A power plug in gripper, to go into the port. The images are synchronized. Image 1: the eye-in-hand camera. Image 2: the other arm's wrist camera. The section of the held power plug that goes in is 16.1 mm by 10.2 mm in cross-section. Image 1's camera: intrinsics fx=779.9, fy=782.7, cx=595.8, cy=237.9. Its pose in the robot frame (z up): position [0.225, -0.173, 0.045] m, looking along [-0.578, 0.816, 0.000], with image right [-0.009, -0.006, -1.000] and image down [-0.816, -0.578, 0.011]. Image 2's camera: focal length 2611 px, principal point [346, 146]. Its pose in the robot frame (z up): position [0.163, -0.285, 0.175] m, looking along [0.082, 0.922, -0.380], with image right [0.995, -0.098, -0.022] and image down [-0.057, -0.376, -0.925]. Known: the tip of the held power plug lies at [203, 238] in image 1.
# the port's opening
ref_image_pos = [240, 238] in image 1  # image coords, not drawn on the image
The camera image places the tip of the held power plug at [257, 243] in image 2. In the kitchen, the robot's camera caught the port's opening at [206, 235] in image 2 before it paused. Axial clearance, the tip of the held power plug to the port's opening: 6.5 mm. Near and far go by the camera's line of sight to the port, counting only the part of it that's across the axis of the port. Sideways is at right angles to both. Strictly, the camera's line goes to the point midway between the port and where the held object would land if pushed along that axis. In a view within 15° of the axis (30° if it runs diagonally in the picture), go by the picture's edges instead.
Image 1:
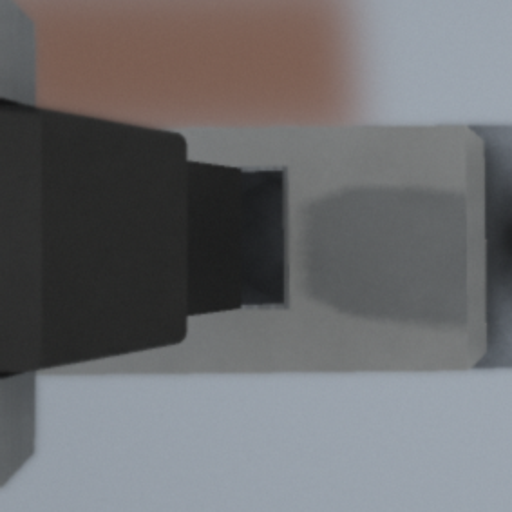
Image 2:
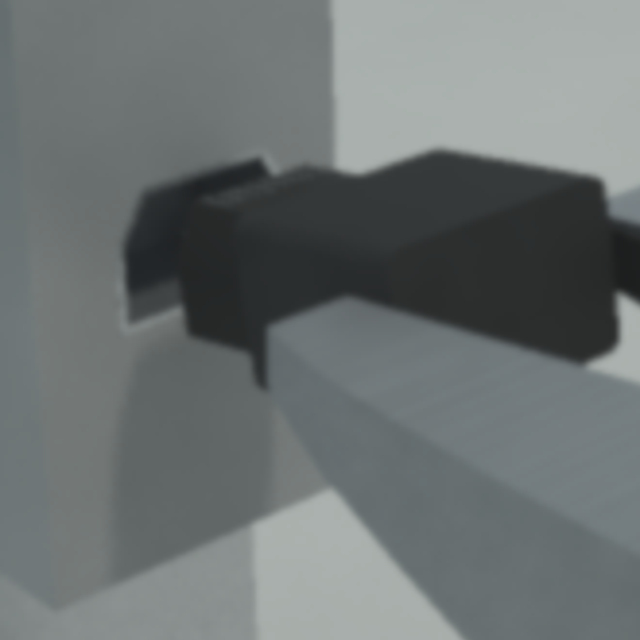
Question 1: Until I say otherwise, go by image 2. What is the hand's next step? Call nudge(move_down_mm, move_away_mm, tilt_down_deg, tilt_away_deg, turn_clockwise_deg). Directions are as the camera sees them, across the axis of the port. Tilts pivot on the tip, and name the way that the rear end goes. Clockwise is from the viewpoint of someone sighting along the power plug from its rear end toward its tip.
nudge(1.1, 0.9, 8, 6, -1)
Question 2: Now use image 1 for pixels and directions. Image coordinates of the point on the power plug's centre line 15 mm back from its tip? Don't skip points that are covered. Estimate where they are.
[101, 238]
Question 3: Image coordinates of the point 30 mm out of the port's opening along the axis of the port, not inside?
[82, 237]
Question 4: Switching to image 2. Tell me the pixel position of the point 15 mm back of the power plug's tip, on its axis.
[382, 273]
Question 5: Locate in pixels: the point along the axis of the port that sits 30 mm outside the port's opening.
[463, 358]
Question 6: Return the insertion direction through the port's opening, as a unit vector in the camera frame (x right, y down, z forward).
[-0.65, -0.27, 0.70]
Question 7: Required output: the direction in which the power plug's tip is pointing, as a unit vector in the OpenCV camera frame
[-0.64, -0.12, 0.76]
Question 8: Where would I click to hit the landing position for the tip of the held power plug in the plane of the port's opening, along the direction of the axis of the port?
[205, 219]
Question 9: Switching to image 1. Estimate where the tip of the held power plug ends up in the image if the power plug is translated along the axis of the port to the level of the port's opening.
[229, 238]
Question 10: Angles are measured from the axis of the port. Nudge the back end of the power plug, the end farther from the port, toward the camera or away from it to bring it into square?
Toward the camera
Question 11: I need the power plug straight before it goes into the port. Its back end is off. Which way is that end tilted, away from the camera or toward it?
Away from the camera.
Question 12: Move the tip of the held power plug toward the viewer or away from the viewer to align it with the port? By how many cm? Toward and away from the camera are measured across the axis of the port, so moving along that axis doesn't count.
0.1 cm toward
